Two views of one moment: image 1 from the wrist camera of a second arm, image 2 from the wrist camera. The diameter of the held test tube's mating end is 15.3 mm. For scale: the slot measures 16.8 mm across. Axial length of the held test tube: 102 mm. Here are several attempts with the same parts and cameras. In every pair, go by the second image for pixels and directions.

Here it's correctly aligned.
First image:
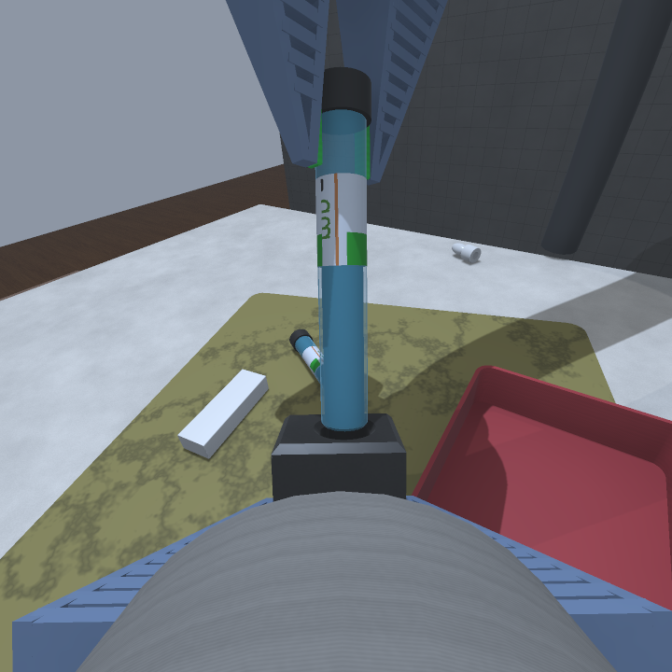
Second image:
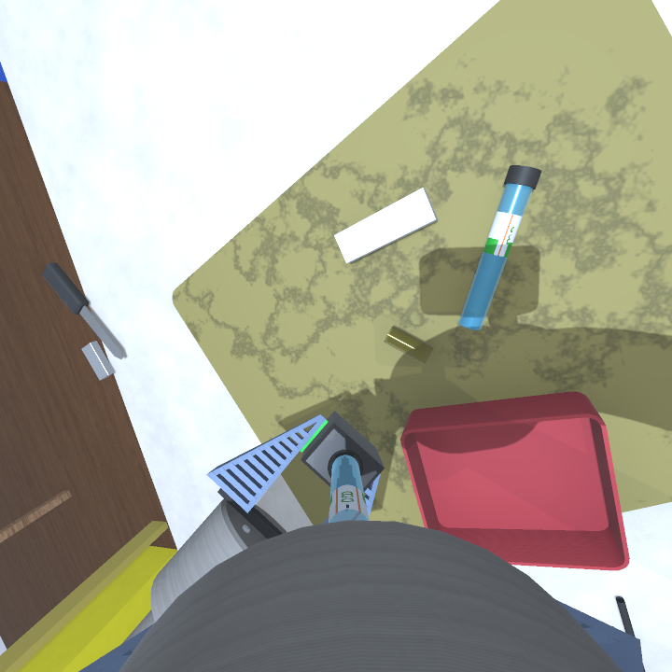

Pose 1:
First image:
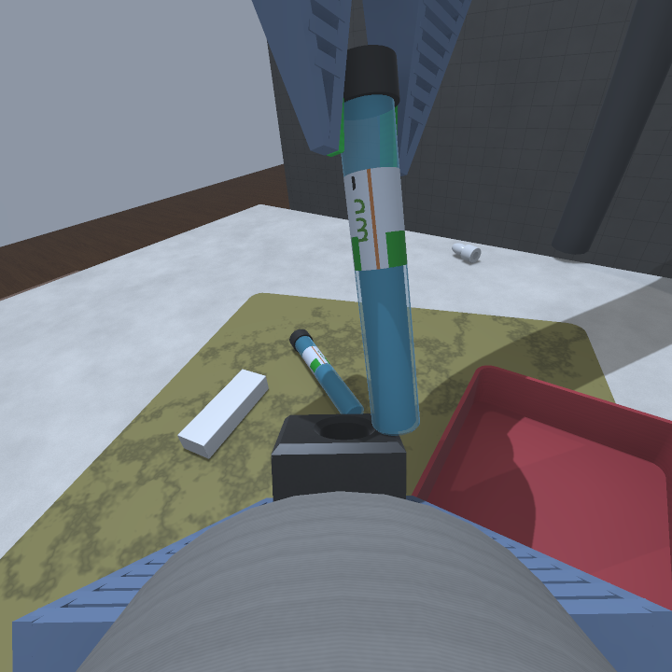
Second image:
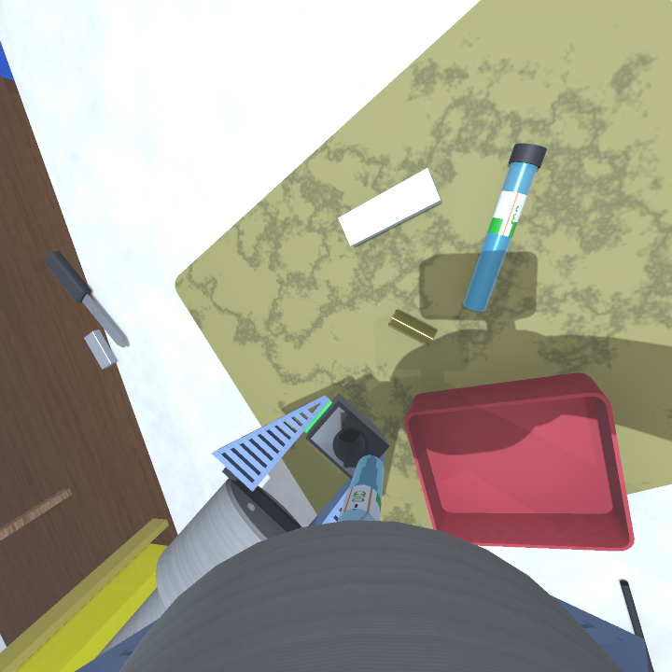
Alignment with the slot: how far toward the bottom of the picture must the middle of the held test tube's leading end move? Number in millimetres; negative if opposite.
-12

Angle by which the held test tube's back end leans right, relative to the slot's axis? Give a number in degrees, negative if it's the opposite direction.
-8.6

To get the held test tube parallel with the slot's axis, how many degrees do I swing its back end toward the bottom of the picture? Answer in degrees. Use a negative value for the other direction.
-0.1

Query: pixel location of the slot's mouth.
(350, 445)

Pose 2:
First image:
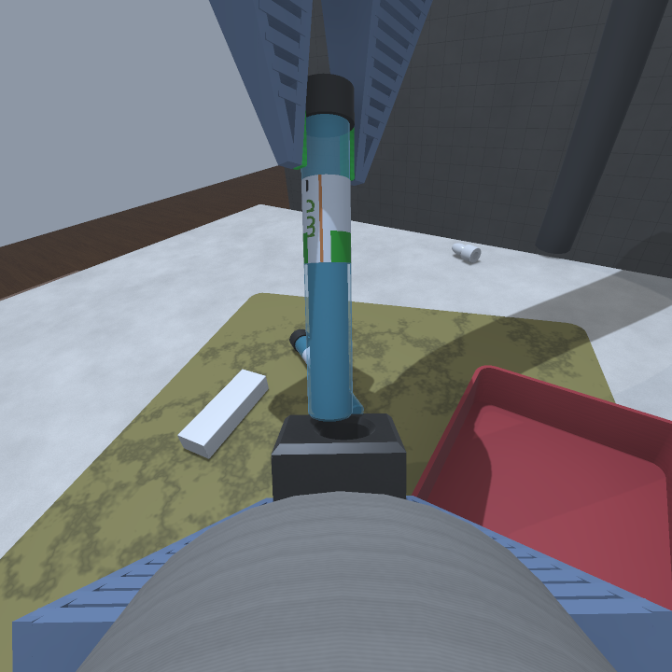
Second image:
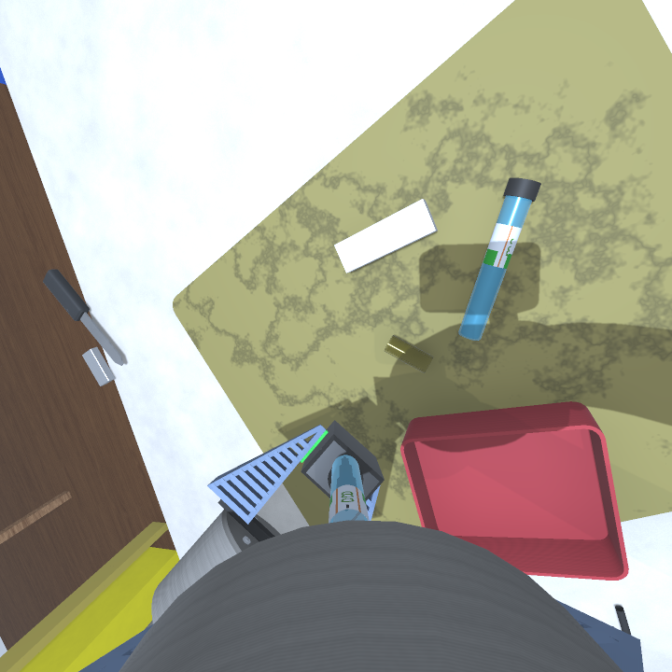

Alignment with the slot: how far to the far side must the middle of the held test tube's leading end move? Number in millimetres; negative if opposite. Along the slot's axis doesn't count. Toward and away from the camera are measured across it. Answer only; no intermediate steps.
7

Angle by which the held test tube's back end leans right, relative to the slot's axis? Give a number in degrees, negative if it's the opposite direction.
0.0

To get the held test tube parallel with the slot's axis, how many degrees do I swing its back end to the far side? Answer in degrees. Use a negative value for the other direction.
0.0

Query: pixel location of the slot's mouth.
(345, 479)

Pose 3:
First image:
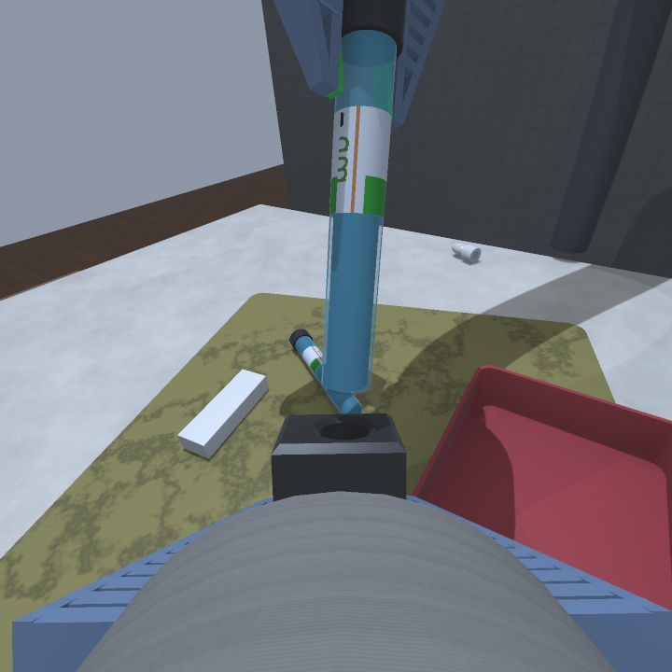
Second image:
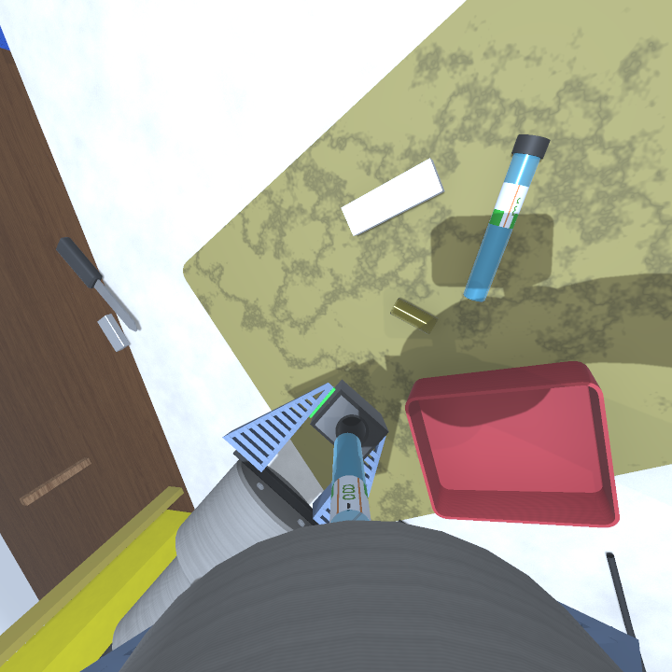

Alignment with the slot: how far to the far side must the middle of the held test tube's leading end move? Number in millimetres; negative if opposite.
-4

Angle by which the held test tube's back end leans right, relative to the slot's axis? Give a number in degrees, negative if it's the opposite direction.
0.4

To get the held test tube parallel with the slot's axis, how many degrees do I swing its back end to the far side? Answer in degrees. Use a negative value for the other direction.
-5.5

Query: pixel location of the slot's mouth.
(352, 431)

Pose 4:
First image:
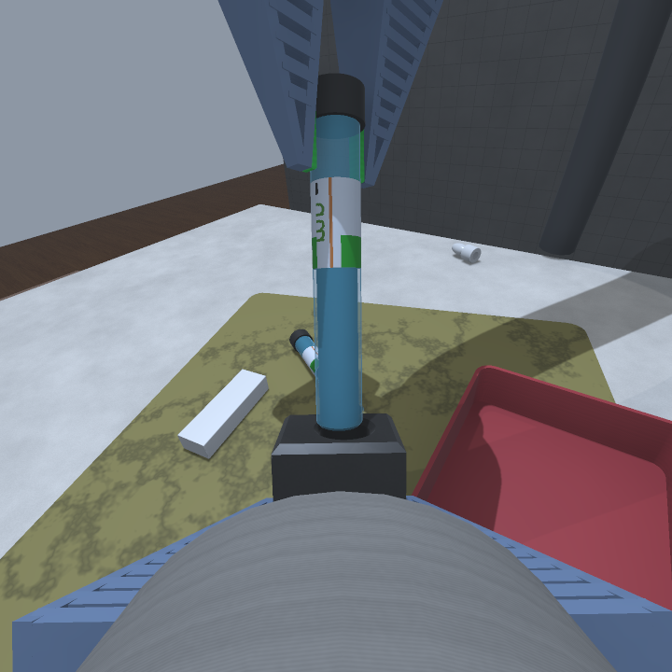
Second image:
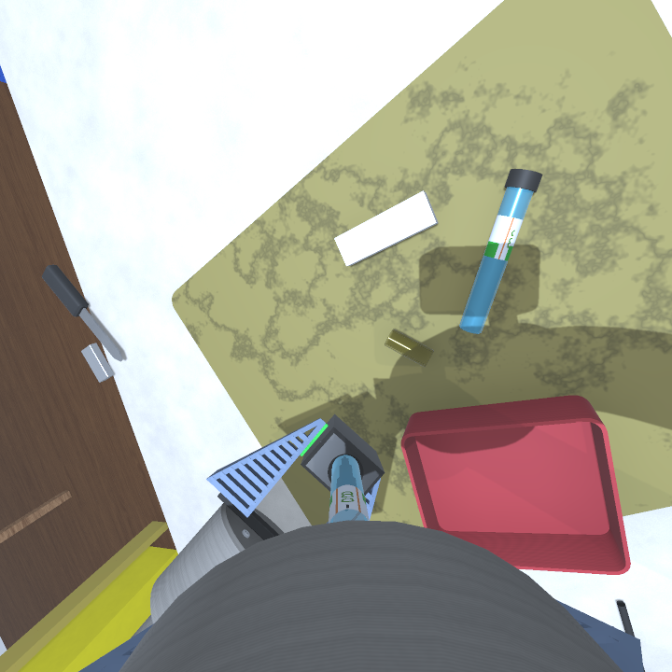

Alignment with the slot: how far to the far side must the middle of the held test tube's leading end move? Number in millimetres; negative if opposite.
2

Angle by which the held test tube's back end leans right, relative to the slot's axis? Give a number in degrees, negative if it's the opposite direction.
0.0

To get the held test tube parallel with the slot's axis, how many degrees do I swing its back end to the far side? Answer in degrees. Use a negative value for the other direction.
0.0

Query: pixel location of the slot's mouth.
(345, 472)

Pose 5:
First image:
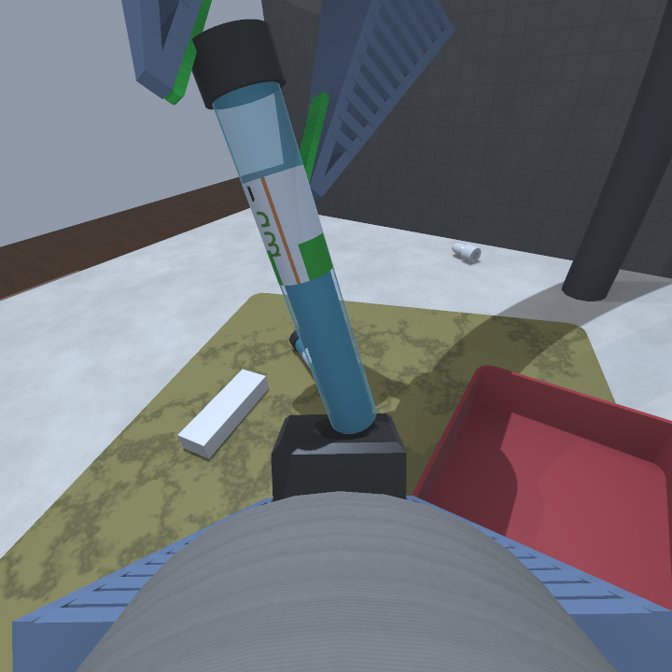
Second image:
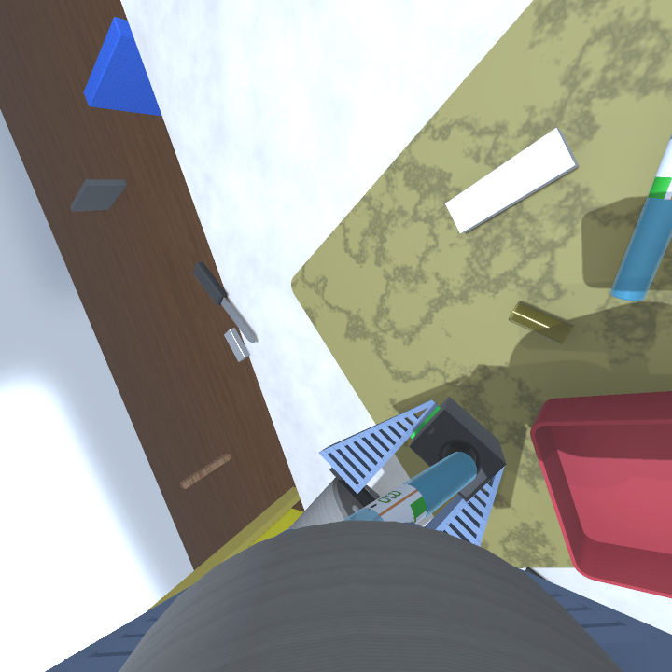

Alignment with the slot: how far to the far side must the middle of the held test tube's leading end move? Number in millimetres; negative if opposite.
-2

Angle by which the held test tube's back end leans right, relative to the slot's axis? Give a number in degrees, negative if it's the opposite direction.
-22.9

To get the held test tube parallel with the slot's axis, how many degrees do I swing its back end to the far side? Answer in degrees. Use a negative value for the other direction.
-4.9

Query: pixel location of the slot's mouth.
(458, 459)
